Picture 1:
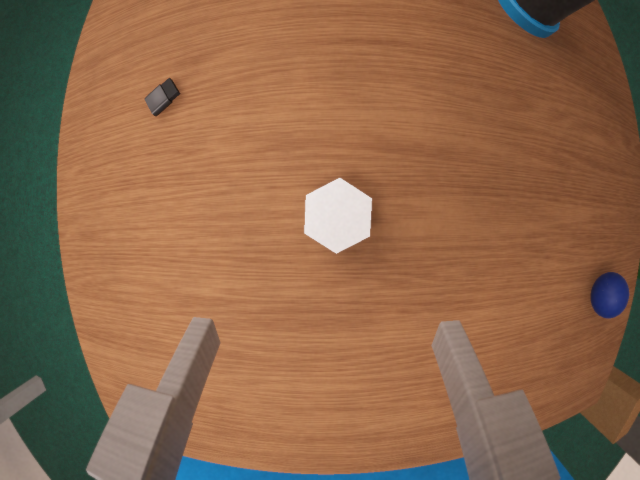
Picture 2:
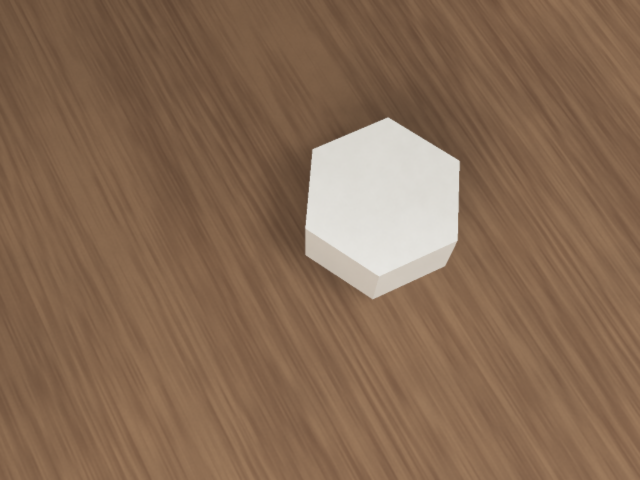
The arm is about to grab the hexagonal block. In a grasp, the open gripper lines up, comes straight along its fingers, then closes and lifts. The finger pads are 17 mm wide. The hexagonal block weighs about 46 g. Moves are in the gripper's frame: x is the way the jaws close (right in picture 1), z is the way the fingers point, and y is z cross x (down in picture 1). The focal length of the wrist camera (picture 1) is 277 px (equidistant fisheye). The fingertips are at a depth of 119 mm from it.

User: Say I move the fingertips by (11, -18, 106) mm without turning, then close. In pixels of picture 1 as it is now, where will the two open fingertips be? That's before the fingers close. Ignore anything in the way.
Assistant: (274, 210) and (408, 212)

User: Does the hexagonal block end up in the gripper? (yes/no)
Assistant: yes

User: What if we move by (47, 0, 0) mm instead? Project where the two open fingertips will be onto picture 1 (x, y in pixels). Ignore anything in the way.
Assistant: (317, 336) and (512, 324)

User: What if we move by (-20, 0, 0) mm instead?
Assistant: (181, 326) and (394, 335)
